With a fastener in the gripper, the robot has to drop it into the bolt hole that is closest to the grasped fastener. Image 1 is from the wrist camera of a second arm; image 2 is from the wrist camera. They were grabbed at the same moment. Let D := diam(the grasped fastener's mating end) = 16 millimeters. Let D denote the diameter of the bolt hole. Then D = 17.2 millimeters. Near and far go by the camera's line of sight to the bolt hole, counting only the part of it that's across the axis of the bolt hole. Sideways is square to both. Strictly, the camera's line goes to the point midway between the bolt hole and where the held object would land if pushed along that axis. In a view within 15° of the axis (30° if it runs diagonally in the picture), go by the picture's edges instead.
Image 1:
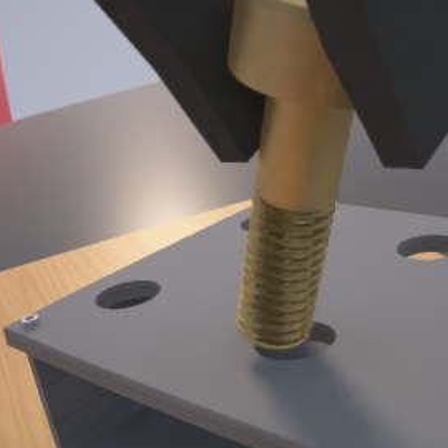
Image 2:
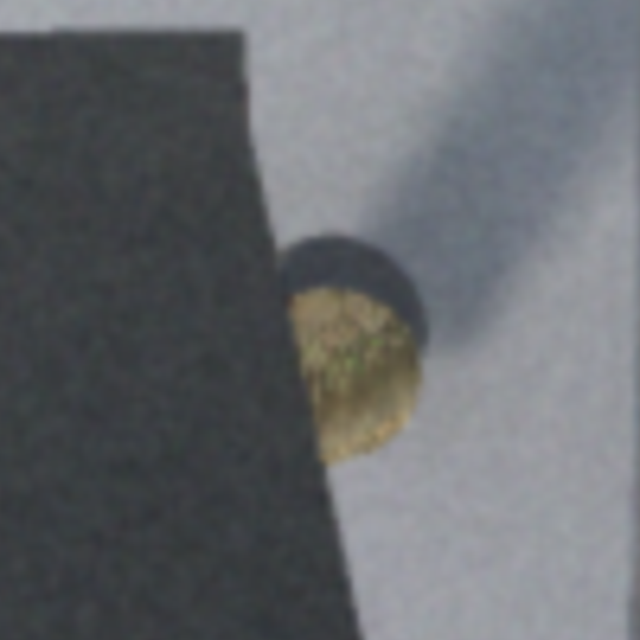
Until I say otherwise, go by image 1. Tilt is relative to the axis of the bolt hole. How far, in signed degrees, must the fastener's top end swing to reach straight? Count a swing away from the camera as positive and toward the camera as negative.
+15°

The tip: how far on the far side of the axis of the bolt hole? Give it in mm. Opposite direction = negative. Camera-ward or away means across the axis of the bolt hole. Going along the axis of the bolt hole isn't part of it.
2.0

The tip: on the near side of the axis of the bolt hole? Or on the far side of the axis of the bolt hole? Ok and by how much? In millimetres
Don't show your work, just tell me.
far side, 2.0 mm

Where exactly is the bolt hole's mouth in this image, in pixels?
[294, 339]

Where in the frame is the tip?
[273, 327]

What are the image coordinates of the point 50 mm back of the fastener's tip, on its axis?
[310, 107]

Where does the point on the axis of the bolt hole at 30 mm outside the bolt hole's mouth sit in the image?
[275, 202]

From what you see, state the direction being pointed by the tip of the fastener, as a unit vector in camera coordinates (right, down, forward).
[-0.18, 0.80, 0.57]

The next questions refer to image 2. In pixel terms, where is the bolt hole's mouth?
[342, 319]

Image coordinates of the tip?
[345, 373]

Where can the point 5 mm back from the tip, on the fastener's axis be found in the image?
[326, 376]

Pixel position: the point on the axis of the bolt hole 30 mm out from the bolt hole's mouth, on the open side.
[204, 456]

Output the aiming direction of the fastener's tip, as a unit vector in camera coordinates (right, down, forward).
[0.38, 0.16, 0.91]

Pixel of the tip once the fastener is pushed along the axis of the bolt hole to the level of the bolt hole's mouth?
[355, 362]

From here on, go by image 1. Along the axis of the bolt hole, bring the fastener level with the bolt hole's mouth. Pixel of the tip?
[275, 338]
